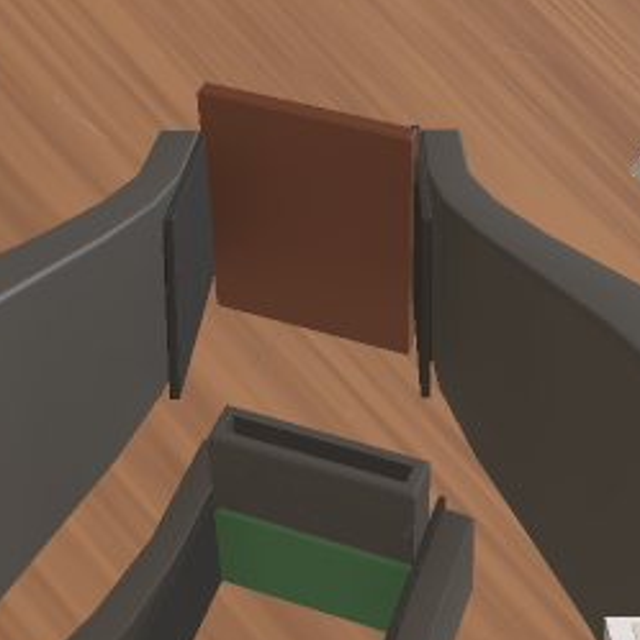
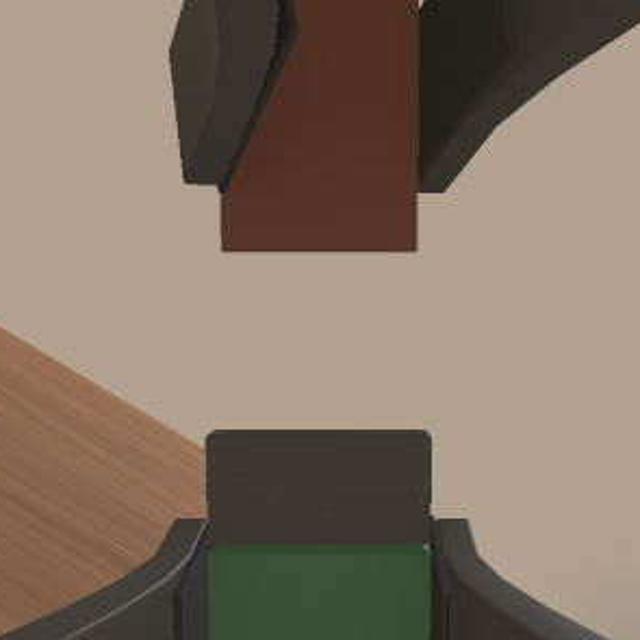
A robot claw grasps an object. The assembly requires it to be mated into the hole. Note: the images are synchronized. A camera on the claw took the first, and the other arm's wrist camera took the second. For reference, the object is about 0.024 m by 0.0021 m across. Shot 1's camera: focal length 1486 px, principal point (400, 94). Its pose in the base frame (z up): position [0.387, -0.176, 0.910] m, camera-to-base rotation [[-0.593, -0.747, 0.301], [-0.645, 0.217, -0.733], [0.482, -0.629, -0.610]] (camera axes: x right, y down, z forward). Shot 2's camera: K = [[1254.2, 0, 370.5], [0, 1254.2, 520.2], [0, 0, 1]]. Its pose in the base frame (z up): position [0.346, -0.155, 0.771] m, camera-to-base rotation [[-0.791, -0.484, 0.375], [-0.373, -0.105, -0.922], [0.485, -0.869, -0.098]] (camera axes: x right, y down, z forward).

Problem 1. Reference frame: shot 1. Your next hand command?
It's lined up and straight, so slide it straight in.
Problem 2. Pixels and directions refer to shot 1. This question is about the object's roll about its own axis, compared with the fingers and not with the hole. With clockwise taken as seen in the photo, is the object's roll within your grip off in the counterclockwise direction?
No
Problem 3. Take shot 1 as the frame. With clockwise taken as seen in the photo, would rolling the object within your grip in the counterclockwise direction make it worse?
No
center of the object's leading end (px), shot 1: (314, 324)
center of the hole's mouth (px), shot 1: (317, 448)
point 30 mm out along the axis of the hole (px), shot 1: (311, 275)
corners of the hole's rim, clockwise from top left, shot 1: (233, 415), (413, 466), (406, 483), (224, 430)
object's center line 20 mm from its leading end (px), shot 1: (309, 196)
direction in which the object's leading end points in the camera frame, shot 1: [-0.01, 0.80, 0.60]
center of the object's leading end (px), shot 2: (319, 252)
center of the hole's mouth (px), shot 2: (319, 431)
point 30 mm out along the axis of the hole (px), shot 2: (317, 186)
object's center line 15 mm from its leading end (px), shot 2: (318, 125)
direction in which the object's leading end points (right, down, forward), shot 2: [0.00, 0.98, 0.18]
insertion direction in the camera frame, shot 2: [0.00, 0.99, 0.17]
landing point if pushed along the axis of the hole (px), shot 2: (320, 431)
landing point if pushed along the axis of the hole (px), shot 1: (319, 448)
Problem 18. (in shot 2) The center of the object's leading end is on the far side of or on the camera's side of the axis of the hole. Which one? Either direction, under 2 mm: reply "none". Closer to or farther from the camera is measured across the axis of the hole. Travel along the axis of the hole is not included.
none
